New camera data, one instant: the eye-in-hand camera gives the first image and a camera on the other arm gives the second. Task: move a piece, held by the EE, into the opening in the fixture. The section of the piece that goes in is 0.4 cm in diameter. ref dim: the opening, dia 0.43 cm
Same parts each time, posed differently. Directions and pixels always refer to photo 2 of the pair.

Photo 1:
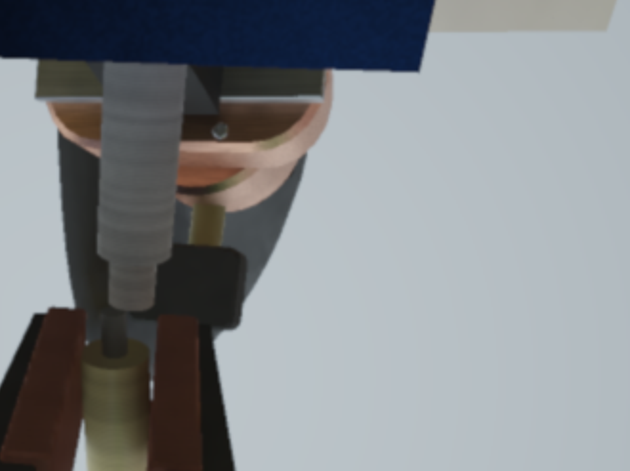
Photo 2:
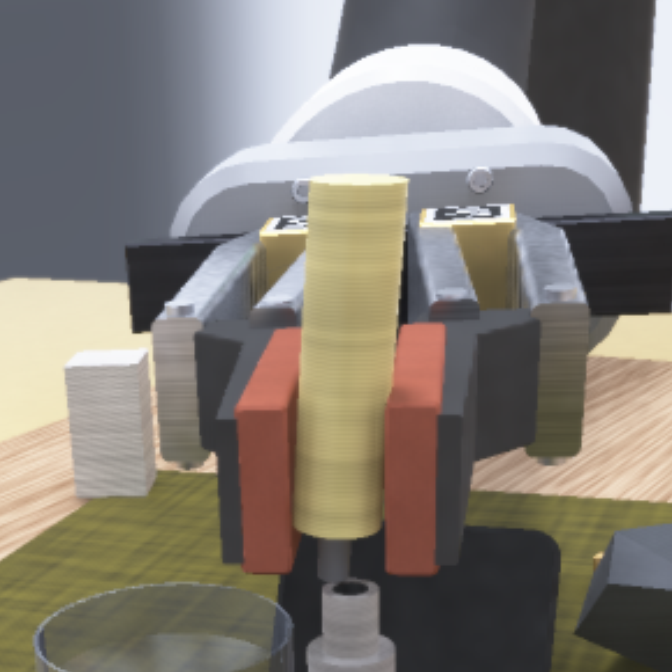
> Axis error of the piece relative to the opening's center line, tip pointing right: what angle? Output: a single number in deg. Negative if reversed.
-4

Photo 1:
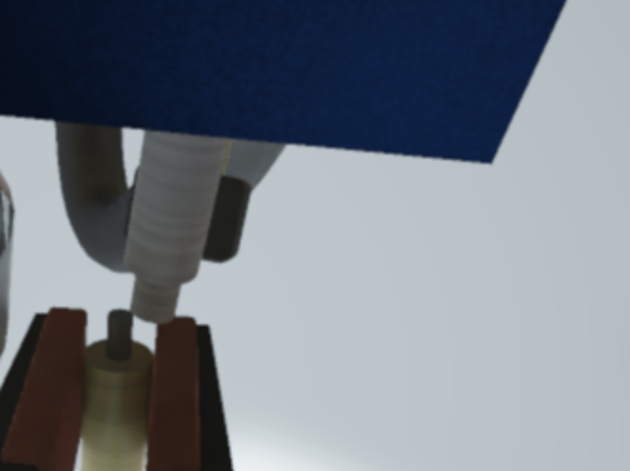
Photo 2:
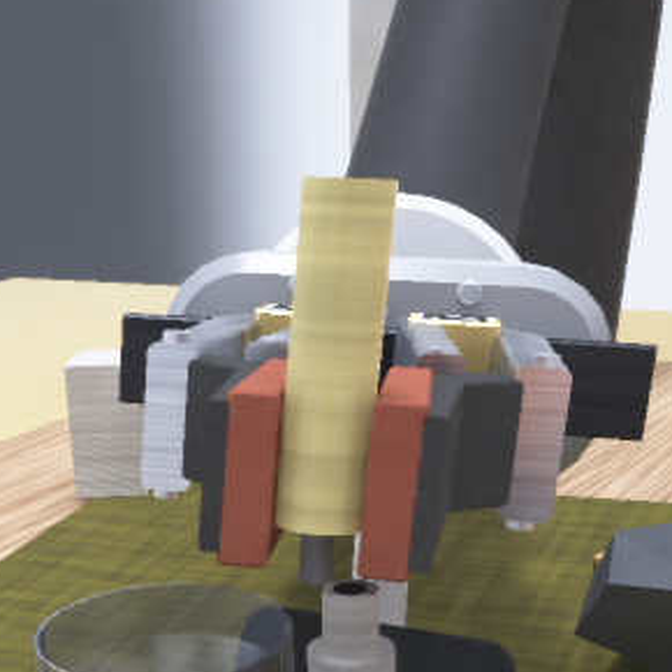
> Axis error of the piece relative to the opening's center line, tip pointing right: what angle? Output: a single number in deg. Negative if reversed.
-6

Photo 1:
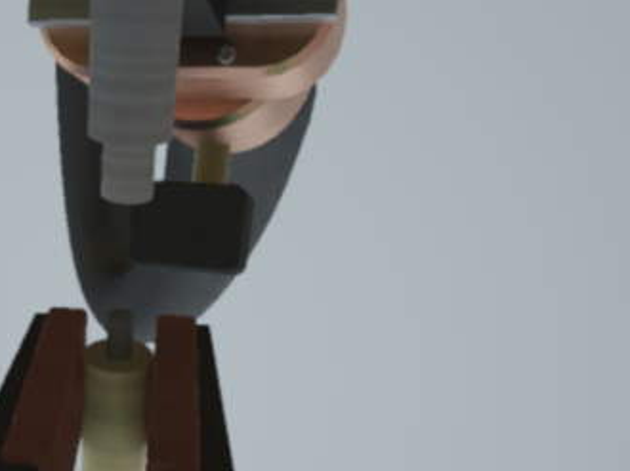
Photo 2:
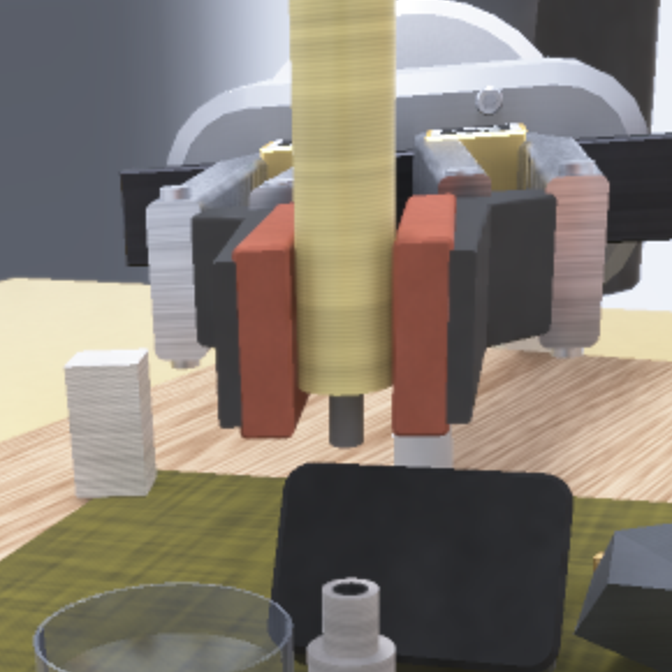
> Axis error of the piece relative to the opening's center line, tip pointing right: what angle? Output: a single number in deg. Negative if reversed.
0
